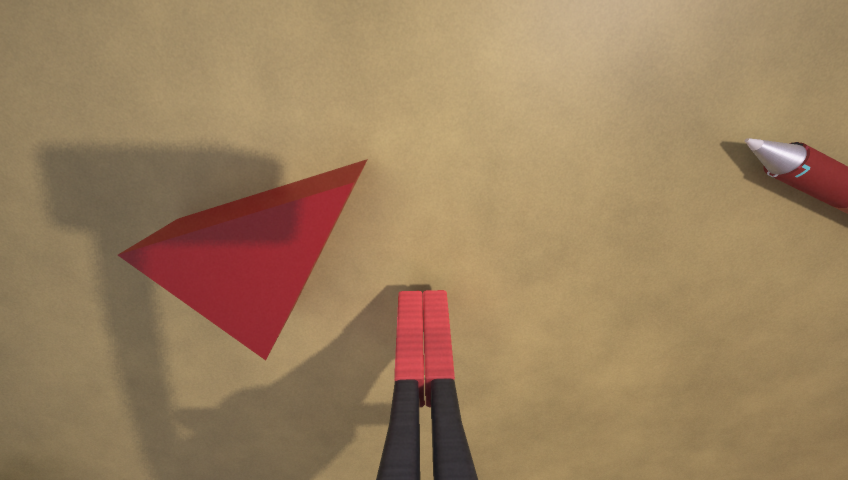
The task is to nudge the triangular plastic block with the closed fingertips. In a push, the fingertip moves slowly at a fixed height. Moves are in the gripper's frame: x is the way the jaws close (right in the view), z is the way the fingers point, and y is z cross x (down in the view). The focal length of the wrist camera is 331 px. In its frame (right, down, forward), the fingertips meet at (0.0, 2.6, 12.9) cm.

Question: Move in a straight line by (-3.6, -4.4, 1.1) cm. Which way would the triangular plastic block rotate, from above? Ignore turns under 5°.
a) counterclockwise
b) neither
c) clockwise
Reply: a

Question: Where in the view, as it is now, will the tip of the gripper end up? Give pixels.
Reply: (309, 197)

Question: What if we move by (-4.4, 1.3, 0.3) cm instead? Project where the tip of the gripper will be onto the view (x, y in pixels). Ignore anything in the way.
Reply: (319, 322)
